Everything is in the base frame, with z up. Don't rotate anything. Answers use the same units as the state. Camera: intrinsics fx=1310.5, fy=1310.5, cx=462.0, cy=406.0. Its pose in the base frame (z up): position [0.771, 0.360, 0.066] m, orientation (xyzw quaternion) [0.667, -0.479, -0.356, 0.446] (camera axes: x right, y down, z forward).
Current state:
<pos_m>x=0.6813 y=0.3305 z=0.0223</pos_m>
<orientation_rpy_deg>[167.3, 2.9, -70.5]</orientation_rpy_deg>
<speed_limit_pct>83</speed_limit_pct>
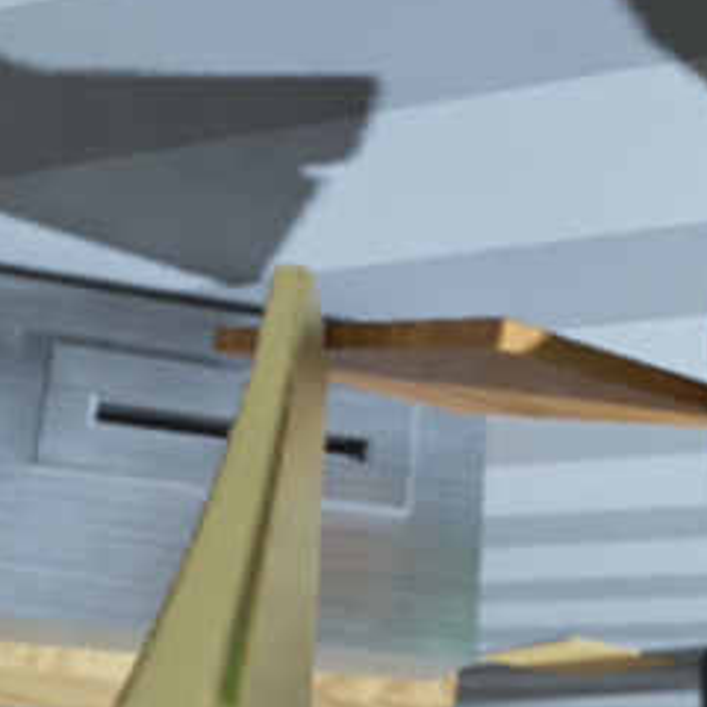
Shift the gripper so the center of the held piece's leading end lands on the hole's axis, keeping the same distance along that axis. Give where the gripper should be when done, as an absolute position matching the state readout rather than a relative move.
x=0.6813 y=0.3387 z=0.0221
